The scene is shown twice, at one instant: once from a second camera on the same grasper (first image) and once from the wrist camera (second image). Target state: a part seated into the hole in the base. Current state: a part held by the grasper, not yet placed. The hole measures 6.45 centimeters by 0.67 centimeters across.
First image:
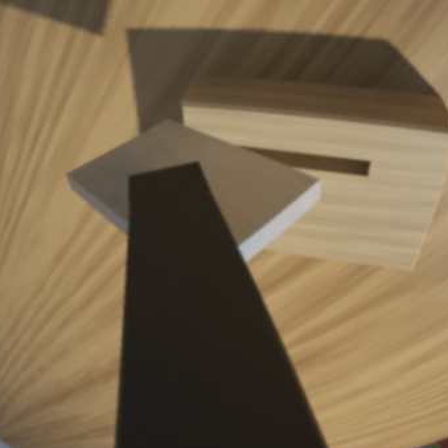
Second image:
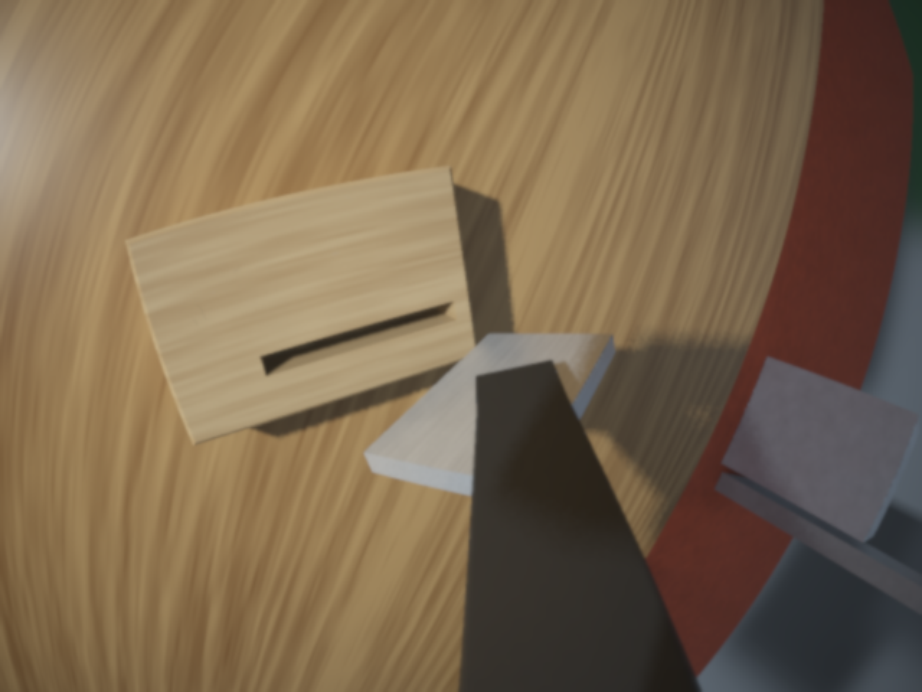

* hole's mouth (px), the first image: x=283, y=158
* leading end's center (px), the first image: x=234, y=152
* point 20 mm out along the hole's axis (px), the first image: x=275, y=190
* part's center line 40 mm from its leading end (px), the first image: x=127, y=219
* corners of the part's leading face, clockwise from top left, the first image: x=168, y=119, x=320, y=178, x=320, y=198, x=172, y=134
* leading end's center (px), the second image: x=438, y=393
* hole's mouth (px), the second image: x=362, y=336
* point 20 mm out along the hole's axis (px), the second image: x=380, y=355
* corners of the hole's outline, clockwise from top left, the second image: x=259, y=356, x=454, y=300, x=456, y=320, x=265, y=376
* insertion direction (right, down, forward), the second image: [-0.44, -0.27, 0.86]
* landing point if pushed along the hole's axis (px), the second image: x=410, y=367
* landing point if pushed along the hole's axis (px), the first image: x=248, y=118

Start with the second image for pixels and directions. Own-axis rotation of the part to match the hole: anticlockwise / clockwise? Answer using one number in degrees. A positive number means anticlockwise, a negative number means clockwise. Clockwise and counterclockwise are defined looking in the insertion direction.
-6

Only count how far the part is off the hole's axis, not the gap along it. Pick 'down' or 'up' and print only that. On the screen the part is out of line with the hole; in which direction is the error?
down

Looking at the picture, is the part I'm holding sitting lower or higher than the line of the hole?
lower

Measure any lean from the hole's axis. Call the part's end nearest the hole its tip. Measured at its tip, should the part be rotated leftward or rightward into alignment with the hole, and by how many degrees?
Rightward, 30°

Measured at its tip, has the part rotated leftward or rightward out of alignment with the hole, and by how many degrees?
Leftward, 30°

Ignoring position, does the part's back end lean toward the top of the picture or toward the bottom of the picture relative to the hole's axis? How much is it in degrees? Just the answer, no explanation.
up, 9°

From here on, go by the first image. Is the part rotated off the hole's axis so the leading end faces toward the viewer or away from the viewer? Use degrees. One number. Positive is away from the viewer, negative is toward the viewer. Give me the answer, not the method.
-13

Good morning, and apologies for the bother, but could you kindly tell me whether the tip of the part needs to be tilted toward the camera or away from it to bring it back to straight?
Away

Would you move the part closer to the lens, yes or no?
No
